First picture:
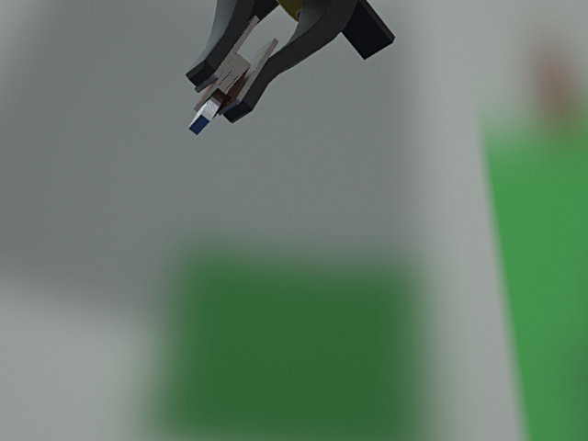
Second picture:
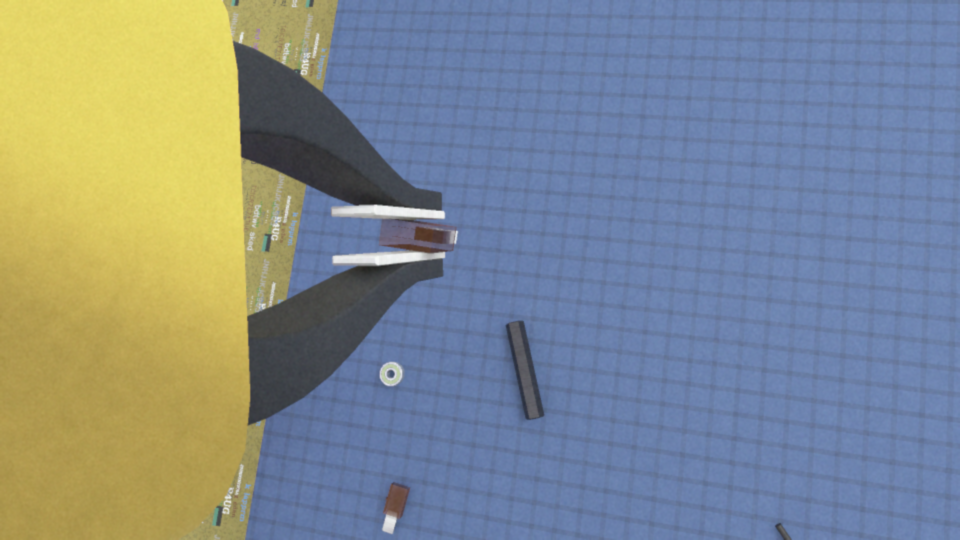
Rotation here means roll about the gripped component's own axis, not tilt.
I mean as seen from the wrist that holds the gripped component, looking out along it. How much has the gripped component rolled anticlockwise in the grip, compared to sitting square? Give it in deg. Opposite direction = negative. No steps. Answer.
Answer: -9.4
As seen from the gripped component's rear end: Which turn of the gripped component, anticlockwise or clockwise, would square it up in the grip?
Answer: anticlockwise
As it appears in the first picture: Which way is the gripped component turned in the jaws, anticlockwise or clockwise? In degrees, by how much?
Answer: 9.4° anticlockwise
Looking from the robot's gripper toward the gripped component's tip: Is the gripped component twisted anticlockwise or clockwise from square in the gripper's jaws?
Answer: clockwise
